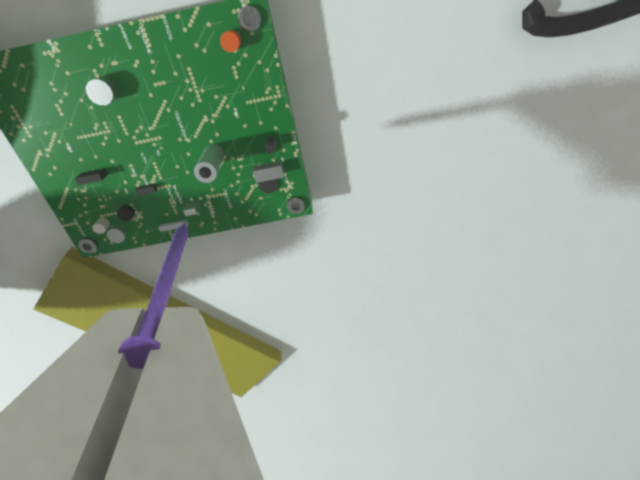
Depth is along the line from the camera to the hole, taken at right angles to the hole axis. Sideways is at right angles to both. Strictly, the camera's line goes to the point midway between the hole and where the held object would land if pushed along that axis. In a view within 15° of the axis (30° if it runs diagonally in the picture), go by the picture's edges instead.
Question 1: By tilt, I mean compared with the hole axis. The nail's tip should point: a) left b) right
b
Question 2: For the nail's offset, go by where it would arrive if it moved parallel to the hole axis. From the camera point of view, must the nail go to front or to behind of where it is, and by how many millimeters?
To front, 7.0 mm
